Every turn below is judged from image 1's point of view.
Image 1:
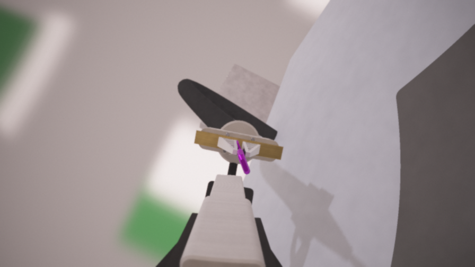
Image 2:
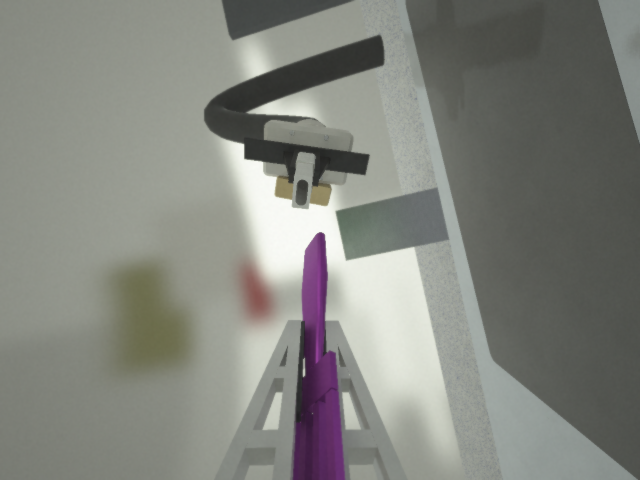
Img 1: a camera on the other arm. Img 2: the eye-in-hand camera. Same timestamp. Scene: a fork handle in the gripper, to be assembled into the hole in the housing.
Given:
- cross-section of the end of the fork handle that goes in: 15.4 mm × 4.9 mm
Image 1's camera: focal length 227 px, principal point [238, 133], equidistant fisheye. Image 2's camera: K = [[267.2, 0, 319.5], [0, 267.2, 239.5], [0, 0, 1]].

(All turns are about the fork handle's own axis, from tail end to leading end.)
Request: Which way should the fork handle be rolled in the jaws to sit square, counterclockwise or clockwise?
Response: Clockwise
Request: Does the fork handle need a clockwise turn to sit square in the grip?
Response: Yes
